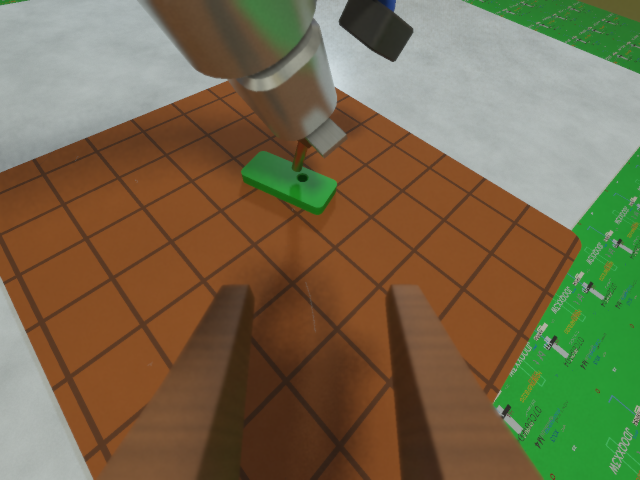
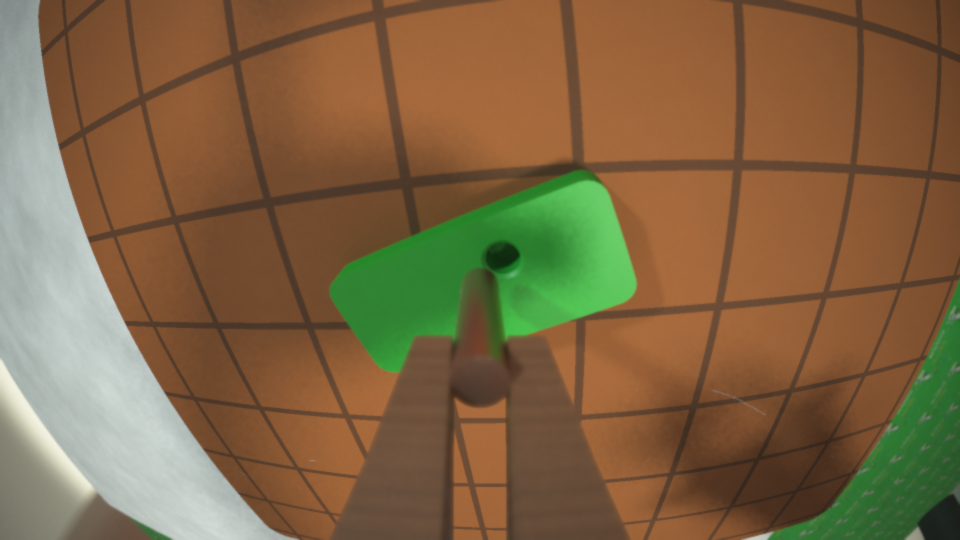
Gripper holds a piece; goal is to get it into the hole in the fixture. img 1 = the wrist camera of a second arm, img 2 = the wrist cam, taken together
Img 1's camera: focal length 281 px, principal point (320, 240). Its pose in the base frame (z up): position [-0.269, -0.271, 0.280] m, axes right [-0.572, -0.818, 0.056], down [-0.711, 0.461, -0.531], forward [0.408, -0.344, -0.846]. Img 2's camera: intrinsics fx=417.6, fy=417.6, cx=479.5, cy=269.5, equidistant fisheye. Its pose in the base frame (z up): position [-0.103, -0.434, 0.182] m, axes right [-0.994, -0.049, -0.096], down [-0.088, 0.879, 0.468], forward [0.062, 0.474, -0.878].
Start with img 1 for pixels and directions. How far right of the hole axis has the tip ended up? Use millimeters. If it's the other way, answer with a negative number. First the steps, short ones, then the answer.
Tip at (296, 168), hole at (302, 177)
Gap along the axis ≈ 9.5 mm
Pushed straight in, it lands at (296, 175)
Its miss has a component of 5.8 px left
Scale that way ≈ 1.01 px/mm
Offset = 5.8 / 1.01 = 5.7 mm
So: -5.7
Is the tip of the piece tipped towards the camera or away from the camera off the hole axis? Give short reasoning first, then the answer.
Tip at (296, 168)
20 mm back along its center line: (301, 151)
If it were straight, that would be at (296, 151)
The difference has a component of 0.6 px away from the camera
At about 0.75 px/mm, that's 0.6 / 0.75 = 0.8 mm
Its tail end leans asin(0.8 / 20) = 2° that way, so its tip points towards the camera
So: towards
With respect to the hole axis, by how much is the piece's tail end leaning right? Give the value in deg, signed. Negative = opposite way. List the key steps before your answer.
Tip at (296, 168)
20 mm back along its center line: (301, 151)
If it were straight, that would be at (296, 151)
The difference has a component of 4.8 px right
At about 1.11 px/mm, that's 4.8 / 1.11 = 4.3 mm
Its tail end leans asin(4.3 / 20) = 12° that way, so its tip points left
So: +12
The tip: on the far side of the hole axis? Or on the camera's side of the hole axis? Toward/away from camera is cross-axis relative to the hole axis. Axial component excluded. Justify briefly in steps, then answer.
Img 1: tip at (296, 168), hole at (302, 177)
Img 2: tip at (480, 285), hole at (502, 260)
Let g be the gap along the axis, d the offset away from img 1's camera, and s the offset to the right in img 1
s ≈ -5.7 mm
In img 1 it looks 8.5 mm out along the axis: 0.7 g + 0.71 d + 0.01 s = 8.5
In img 2 it looks 7.3 mm out along the axis: 0.45 g - 0.46 d - 0.76 s = 7.3
Solving: g = 9.4 mm, d = 2.8 mm
So: far side
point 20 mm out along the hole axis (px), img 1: (302, 162)
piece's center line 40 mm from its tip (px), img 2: (480, 357)
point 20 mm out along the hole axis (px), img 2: (498, 297)
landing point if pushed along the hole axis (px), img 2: (483, 268)
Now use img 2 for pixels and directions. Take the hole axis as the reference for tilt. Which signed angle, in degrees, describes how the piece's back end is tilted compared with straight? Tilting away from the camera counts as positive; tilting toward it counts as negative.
-12°
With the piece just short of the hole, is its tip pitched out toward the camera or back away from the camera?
Back away from the camera
